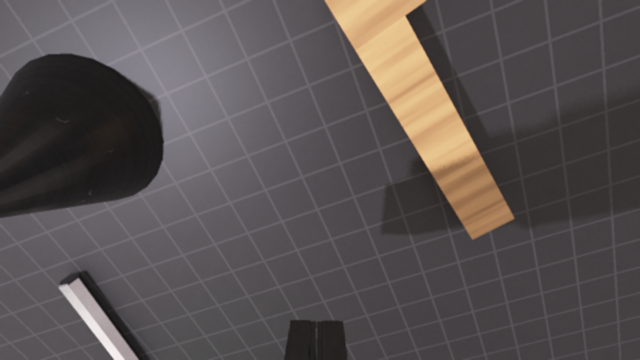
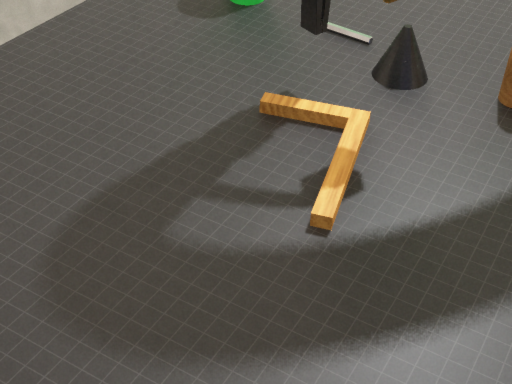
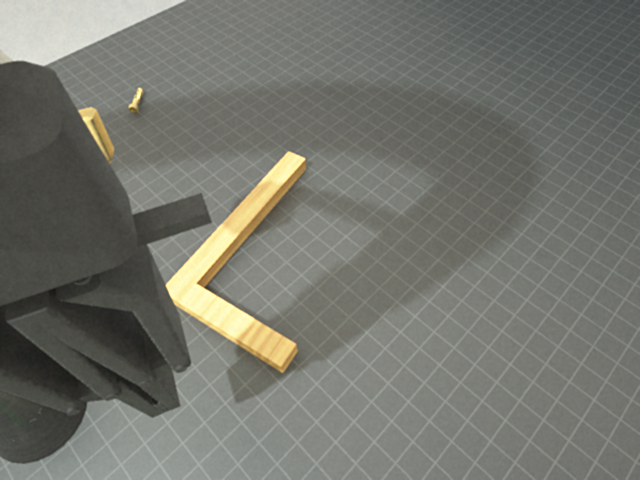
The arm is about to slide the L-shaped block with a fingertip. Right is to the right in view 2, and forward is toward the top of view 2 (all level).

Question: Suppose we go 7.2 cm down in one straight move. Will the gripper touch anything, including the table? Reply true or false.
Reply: true
